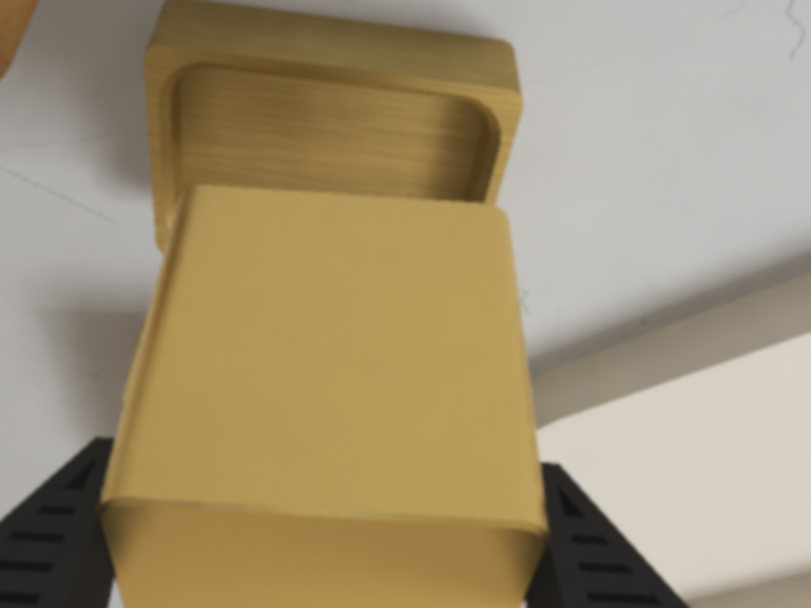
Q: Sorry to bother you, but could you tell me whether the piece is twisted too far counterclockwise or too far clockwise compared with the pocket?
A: Counterclockwise
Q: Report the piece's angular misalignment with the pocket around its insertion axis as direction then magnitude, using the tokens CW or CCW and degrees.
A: CCW 4
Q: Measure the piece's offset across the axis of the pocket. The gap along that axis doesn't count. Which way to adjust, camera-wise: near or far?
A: Far.
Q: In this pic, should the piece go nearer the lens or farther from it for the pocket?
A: Farther
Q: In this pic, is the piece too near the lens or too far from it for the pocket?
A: Too near
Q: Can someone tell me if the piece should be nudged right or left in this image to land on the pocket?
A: It should be nudged left.
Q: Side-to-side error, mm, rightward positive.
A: 4.4 mm
